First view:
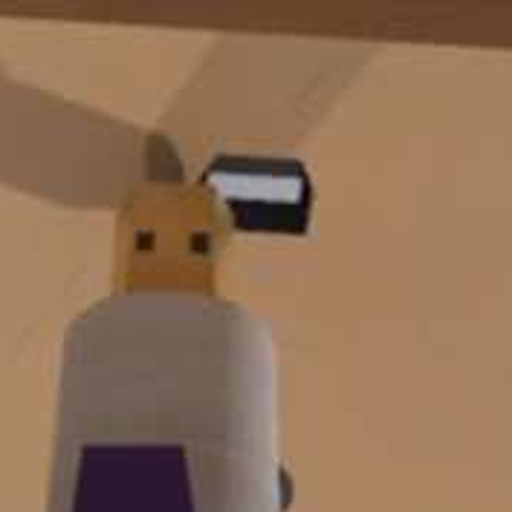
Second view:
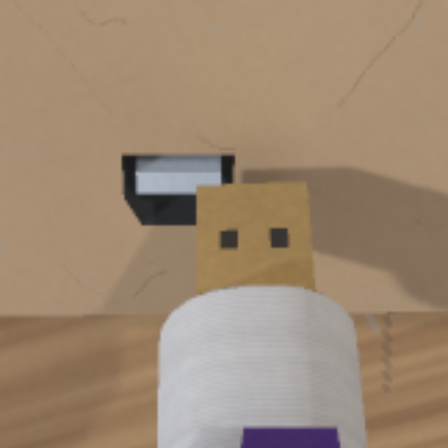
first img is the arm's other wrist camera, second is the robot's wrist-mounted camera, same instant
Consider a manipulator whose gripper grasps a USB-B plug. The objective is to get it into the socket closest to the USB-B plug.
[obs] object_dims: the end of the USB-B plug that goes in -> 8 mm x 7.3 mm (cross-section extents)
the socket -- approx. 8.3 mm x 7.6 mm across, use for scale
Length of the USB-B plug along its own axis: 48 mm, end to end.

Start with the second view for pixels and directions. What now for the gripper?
Twist the USB-B plug 2.5° clockwise, as seen from its rear end. Move the USB-B plug 5.5 mm left. Then push it straight in.
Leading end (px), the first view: (174, 218)
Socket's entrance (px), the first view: (253, 195)
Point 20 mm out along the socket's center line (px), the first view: (256, 427)
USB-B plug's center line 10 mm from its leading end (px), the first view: (169, 329)
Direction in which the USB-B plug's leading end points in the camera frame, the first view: [0.05, -0.72, 0.69]
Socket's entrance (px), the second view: (178, 190)
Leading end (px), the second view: (252, 215)
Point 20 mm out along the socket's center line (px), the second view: (176, 407)
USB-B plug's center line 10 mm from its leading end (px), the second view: (257, 320)
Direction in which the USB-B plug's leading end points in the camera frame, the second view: [-0.05, -0.73, 0.68]
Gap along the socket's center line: 2.7 mm
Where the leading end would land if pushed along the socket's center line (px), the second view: (251, 190)
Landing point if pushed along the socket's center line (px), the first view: (175, 190)
